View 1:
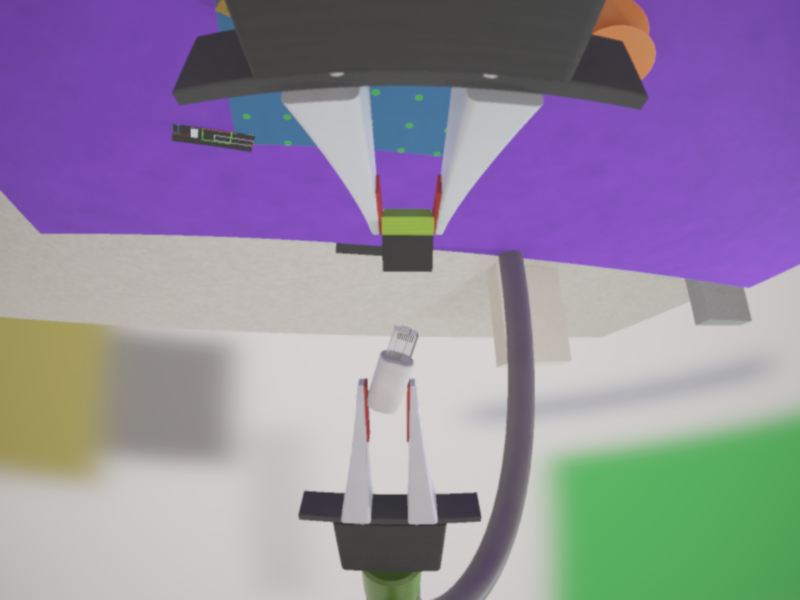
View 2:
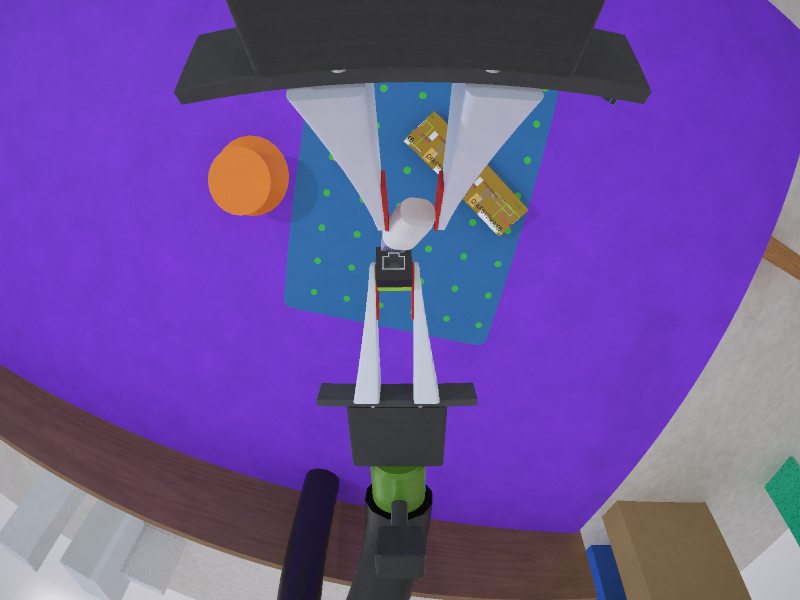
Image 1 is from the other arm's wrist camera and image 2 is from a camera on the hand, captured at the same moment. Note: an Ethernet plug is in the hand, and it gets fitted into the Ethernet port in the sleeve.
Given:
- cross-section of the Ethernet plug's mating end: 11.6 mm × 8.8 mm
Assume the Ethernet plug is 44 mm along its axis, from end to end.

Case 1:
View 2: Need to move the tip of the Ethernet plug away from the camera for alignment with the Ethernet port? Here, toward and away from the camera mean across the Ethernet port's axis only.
Yes
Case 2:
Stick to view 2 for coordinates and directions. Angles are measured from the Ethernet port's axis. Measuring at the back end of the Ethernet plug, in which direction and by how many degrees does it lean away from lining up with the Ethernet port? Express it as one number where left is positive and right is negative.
-16°
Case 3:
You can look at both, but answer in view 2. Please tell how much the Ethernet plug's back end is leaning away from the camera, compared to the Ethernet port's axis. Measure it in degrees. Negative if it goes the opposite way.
-5
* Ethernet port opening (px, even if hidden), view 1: [407, 264]
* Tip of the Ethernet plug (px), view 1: [406, 330]
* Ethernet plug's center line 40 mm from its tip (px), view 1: [384, 399]
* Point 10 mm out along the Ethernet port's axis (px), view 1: [407, 285]
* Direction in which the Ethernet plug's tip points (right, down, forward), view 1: [0.28, -0.91, -0.31]
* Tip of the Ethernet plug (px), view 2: [392, 245]
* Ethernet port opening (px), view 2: [393, 262]
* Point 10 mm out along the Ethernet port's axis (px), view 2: [393, 256]
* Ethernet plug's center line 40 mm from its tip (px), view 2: [415, 216]
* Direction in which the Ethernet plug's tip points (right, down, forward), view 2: [-0.27, 0.20, 0.94]
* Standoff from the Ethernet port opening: 3.16 cm
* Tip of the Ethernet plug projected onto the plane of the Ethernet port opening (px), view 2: [393, 266]
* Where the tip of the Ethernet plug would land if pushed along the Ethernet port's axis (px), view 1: [407, 266]
